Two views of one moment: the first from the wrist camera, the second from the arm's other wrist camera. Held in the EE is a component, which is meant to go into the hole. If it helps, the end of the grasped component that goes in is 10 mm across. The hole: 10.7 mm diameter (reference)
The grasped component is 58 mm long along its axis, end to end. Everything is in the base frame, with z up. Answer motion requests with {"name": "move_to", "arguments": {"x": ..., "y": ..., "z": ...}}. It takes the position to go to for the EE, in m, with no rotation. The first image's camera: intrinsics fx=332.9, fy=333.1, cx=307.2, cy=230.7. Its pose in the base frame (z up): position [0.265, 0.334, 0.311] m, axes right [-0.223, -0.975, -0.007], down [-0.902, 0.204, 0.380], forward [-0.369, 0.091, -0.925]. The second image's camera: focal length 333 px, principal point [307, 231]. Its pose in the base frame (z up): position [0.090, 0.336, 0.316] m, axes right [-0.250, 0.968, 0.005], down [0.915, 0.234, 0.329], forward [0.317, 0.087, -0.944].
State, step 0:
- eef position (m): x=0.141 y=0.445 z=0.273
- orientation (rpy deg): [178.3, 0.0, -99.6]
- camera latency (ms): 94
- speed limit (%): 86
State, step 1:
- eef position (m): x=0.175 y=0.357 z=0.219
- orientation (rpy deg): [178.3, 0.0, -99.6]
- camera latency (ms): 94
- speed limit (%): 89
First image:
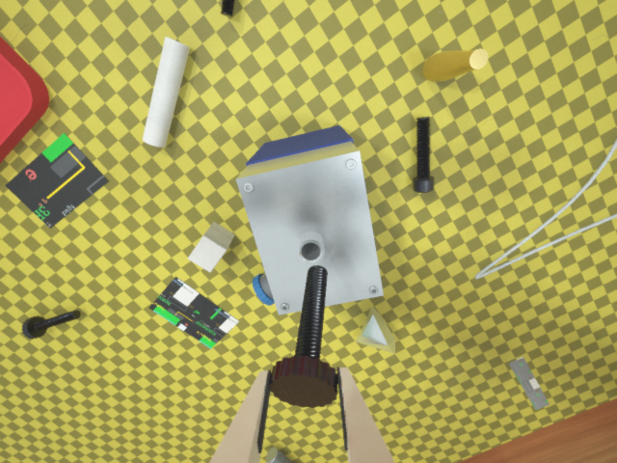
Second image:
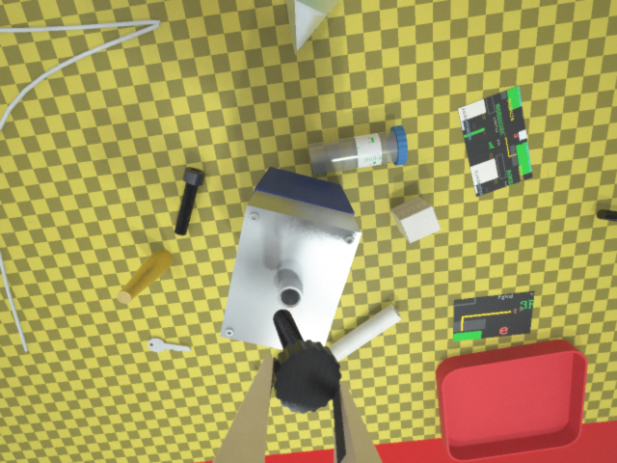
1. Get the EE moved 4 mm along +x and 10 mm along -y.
{"name": "move_to", "arguments": {"x": 0.179, "y": 0.347, "z": 0.219}}
